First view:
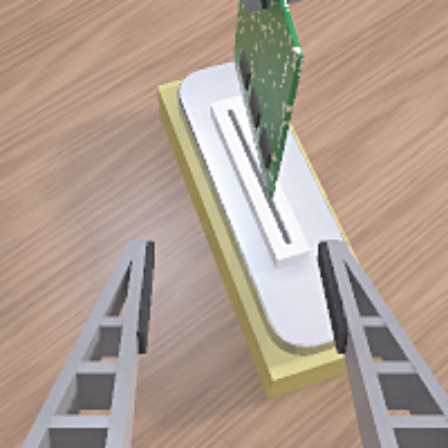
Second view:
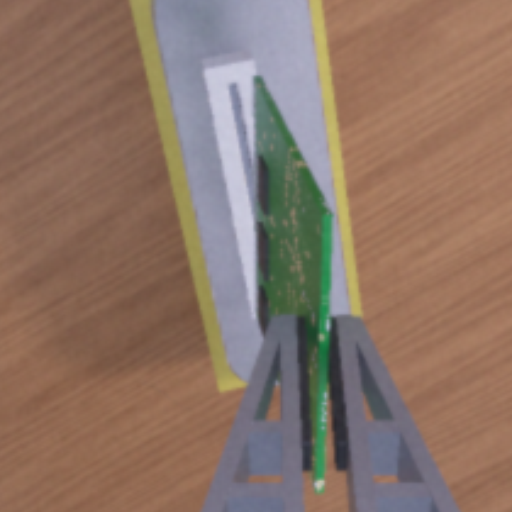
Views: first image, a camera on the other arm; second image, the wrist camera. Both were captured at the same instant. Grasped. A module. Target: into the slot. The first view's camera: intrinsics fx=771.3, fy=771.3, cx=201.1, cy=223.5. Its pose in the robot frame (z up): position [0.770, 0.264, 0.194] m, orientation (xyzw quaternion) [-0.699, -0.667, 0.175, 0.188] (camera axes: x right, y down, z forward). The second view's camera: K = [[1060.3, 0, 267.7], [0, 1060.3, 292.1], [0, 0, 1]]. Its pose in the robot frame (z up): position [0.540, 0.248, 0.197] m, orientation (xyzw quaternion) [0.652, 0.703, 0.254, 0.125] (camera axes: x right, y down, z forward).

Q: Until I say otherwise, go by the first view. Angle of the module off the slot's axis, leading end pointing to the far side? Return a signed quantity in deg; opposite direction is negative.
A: -1

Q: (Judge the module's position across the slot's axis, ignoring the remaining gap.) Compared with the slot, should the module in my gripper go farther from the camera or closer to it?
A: It should go closer to the camera.

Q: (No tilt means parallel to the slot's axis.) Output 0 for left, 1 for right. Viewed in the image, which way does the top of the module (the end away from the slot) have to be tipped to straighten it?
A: 0

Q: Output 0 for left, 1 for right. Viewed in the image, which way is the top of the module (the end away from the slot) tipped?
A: 1

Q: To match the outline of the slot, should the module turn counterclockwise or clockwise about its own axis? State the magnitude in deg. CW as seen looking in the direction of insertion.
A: counterclockwise, 9°

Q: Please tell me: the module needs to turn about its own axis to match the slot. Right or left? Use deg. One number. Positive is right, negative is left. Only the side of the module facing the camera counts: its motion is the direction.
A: 9
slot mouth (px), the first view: [257, 172]
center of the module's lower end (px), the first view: [252, 125]
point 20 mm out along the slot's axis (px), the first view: [262, 134]
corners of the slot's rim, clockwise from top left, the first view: [226, 110], [232, 109], [291, 241], [285, 243]
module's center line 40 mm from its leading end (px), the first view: [266, 28]
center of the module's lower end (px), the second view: [257, 200]
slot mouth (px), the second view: [253, 198]
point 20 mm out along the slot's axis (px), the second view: [267, 242]
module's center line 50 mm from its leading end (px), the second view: [312, 338]
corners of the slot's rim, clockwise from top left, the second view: [228, 86], [237, 84], [275, 296], [267, 298]
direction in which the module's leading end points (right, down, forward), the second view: [-0.18, -0.51, 0.84]
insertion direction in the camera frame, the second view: [-0.16, -0.52, 0.84]
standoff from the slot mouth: 15.1 mm
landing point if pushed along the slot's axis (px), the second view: [247, 168]
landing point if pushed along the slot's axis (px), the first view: [249, 154]
